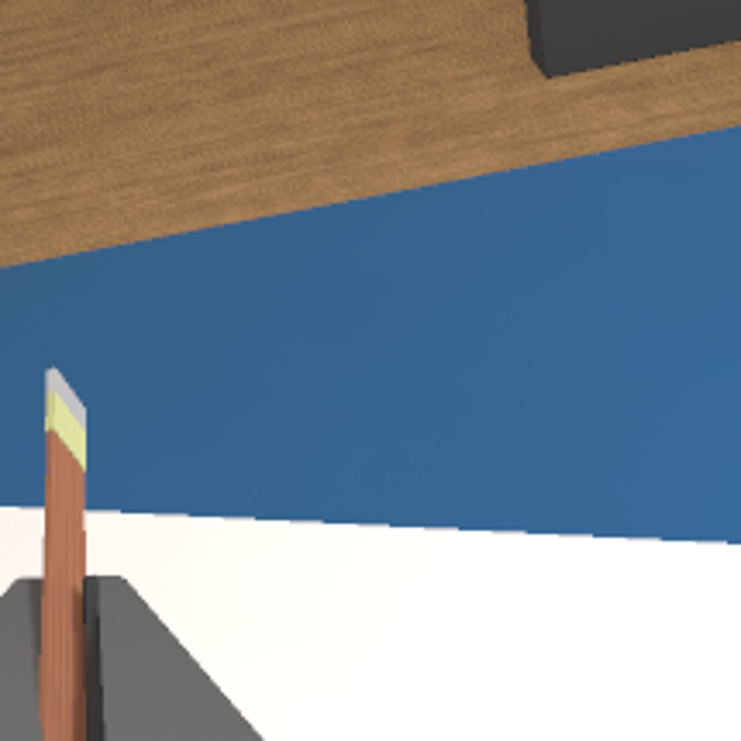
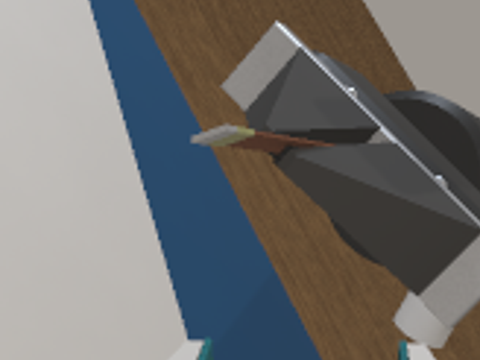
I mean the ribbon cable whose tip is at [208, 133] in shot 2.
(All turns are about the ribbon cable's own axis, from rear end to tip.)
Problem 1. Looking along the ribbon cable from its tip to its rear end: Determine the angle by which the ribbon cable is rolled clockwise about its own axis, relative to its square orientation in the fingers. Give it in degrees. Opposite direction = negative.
30.3
